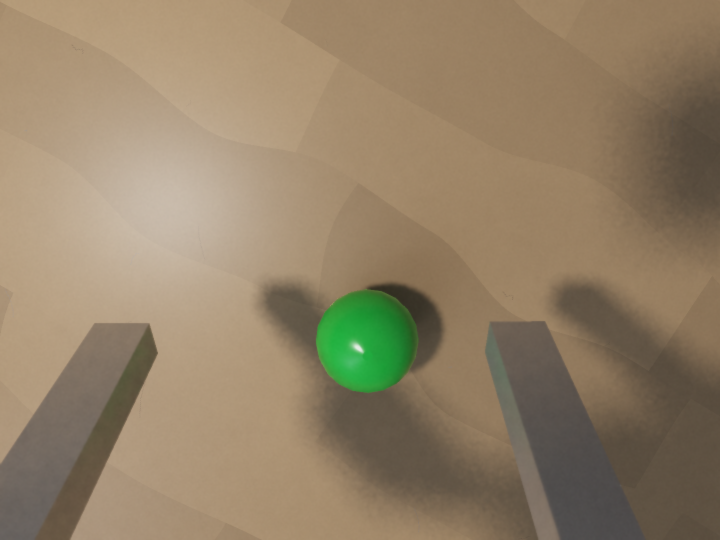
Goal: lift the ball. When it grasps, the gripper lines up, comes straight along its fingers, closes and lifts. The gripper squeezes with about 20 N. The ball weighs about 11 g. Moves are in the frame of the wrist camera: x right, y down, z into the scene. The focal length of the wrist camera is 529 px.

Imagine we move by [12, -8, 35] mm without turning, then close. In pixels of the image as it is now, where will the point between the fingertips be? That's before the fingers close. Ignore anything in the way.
[371, 294]

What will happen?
It slips out as the fingers close.
